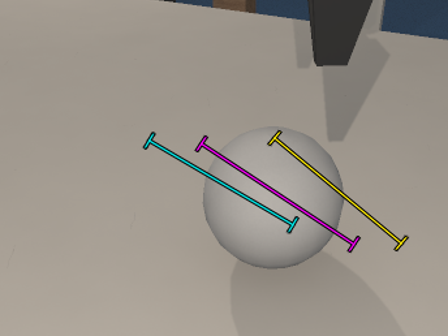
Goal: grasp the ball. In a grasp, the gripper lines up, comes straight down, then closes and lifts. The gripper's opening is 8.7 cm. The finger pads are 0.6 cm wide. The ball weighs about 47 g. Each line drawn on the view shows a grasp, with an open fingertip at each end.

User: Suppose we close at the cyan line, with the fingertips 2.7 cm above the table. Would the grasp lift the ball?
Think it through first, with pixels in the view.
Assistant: Open fingertips: [149, 140] and [292, 224]
Way in: a finger hits the ball at [301, 177].
Answer: No.
